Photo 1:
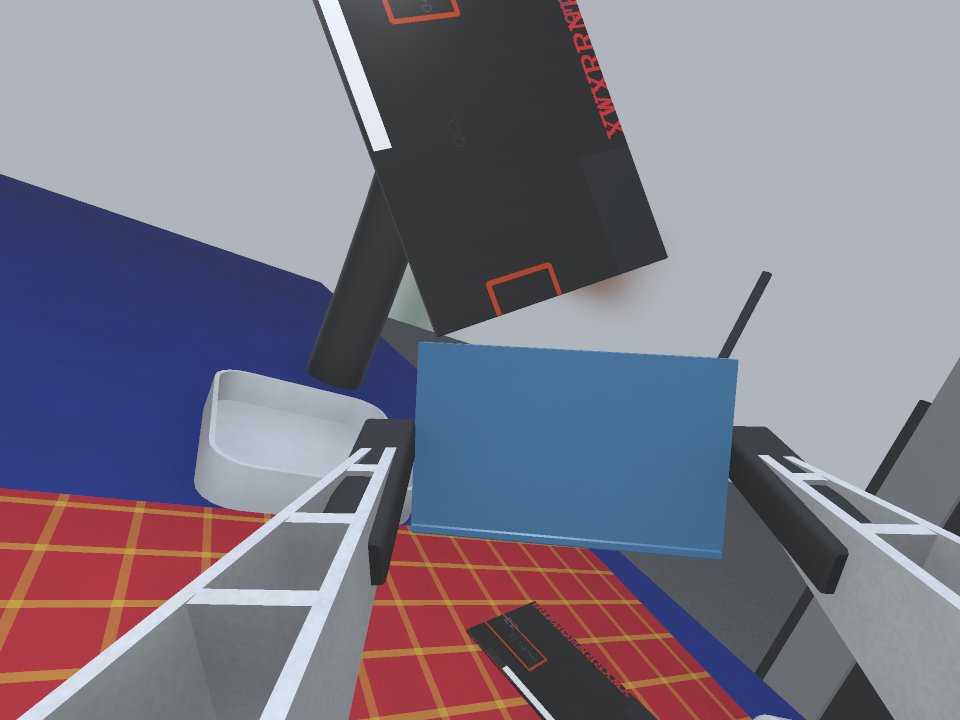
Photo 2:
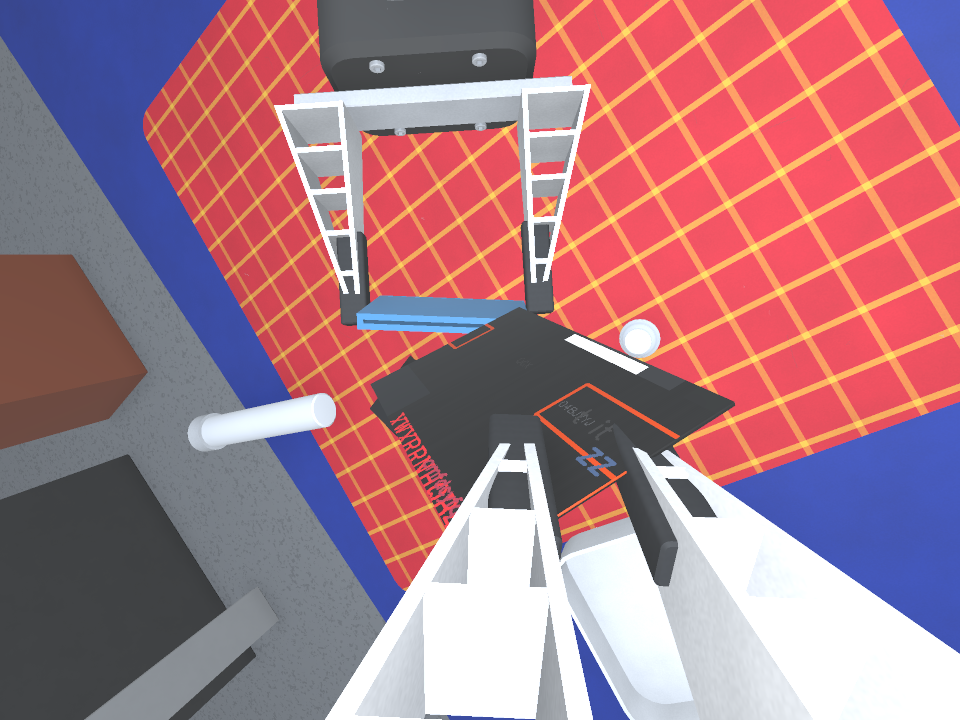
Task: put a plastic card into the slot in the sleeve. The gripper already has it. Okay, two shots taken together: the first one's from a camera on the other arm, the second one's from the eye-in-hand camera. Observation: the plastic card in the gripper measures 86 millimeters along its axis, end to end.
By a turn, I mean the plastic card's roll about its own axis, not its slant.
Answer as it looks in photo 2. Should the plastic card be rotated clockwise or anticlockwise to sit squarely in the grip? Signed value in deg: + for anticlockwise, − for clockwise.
-24
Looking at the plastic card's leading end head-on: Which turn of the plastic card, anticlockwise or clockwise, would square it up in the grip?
anticlockwise
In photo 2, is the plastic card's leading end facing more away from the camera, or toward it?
away
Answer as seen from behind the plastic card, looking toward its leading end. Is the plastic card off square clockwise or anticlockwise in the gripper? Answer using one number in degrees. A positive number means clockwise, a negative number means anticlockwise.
-24
